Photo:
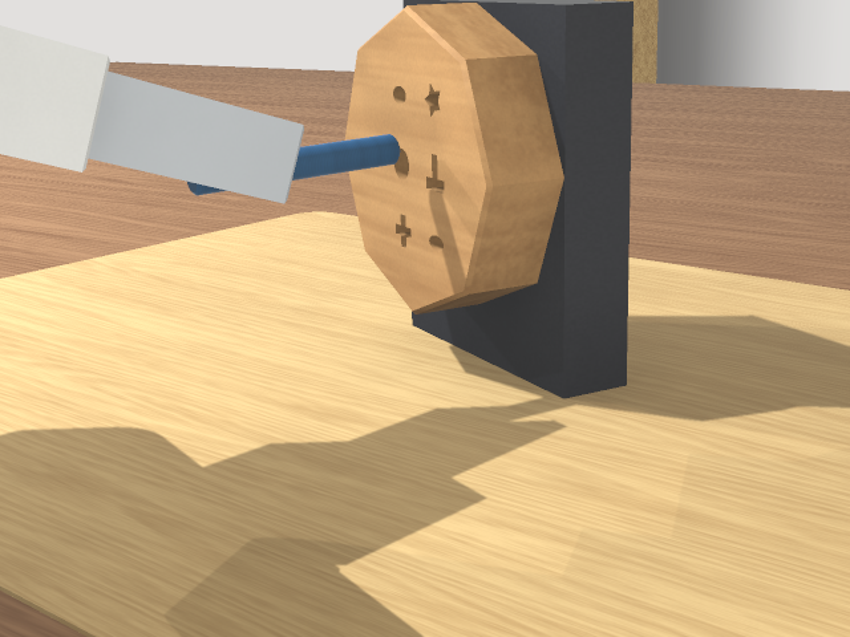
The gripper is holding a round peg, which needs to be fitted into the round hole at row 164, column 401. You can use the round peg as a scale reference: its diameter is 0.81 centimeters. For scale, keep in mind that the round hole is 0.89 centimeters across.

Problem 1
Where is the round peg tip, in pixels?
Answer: (393, 148)

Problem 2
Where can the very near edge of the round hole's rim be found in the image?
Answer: (408, 163)

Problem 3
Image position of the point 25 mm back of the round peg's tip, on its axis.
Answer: (310, 161)

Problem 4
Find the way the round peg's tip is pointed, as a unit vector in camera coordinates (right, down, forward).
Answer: [0.84, -0.20, 0.50]

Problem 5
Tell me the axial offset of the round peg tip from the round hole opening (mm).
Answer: 8.5 mm

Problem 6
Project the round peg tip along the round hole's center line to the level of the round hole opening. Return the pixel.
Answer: (421, 146)

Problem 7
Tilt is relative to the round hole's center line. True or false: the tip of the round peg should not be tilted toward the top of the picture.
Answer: True

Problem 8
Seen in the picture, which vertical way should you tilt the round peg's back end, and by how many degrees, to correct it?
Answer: Up, 2.5°

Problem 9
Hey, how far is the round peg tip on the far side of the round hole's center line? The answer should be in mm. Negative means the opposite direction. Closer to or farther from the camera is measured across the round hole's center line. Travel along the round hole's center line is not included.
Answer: -13.1

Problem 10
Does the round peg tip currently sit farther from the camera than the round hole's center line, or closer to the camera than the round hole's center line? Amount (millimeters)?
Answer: Closer, 13.1 mm

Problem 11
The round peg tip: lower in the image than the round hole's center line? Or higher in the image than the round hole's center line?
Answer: Higher

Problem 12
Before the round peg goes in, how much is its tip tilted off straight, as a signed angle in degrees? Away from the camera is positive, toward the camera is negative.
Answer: +3.7°

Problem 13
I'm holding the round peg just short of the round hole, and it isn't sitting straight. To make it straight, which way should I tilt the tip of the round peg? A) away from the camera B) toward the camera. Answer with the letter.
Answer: B

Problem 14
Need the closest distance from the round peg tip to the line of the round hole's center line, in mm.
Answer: 13.8 mm
